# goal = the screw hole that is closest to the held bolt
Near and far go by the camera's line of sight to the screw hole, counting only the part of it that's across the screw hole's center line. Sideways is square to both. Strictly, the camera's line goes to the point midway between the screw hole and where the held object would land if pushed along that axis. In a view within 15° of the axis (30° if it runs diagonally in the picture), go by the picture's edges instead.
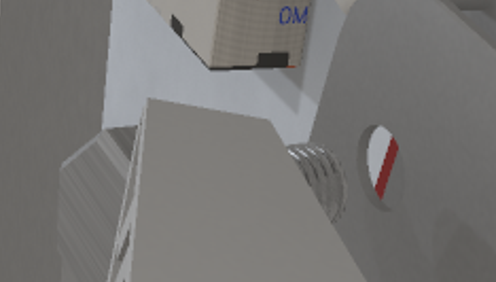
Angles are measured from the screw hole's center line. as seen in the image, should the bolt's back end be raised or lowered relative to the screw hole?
it should be raised.
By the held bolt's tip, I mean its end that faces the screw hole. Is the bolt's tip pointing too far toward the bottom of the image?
No
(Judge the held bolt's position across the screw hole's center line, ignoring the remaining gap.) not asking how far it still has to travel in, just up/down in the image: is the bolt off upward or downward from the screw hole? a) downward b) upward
a
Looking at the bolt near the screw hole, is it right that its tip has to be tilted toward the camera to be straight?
Yes
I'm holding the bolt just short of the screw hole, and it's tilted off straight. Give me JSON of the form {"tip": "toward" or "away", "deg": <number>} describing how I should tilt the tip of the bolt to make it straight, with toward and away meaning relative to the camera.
{"tip": "toward", "deg": 17}
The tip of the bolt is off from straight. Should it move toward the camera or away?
toward
